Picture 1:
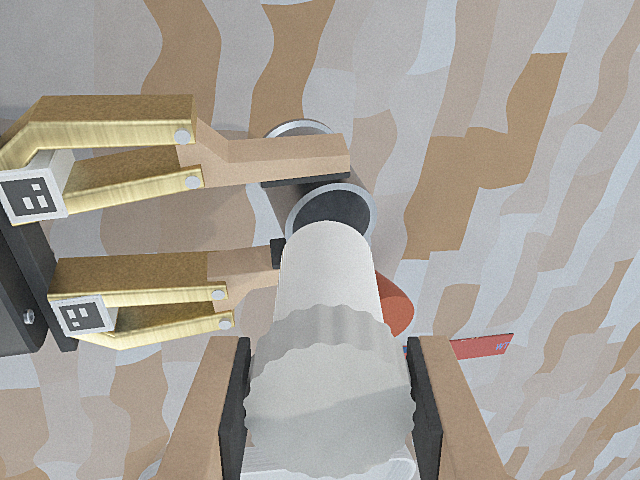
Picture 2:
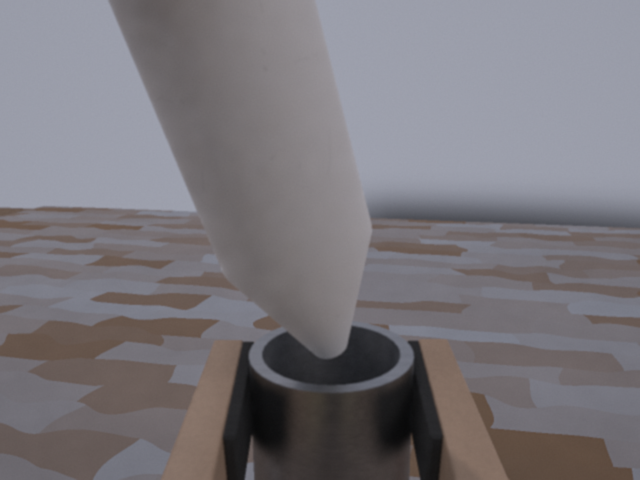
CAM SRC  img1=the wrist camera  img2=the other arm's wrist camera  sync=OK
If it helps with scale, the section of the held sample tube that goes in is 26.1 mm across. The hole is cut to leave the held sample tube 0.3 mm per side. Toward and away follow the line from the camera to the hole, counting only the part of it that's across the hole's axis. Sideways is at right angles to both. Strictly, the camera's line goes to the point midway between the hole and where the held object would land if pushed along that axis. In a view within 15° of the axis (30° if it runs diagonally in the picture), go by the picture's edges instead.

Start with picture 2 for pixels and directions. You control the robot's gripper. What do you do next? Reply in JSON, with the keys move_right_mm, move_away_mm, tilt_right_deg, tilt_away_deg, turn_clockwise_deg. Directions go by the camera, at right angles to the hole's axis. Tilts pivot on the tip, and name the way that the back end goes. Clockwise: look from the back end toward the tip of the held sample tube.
{"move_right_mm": 0.2, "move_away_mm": 2.6, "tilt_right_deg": 14, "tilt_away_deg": 16, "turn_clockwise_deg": 0}
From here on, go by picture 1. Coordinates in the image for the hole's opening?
(331, 224)
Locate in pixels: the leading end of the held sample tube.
(326, 229)
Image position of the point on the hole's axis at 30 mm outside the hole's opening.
(363, 284)
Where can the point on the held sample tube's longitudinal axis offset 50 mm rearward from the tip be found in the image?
(327, 312)
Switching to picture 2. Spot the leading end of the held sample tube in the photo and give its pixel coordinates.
(330, 346)
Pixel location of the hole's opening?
(331, 351)
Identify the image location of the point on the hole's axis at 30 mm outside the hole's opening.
(330, 198)
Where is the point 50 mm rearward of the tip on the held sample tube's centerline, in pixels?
(245, 92)
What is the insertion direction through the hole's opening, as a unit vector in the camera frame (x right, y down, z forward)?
[0.01, 0.97, 0.26]
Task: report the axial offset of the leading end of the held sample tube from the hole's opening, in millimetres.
2.3 mm
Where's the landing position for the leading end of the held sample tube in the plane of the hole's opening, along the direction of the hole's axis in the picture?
(330, 357)
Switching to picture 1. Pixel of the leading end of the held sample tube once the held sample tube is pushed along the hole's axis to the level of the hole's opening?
(324, 225)
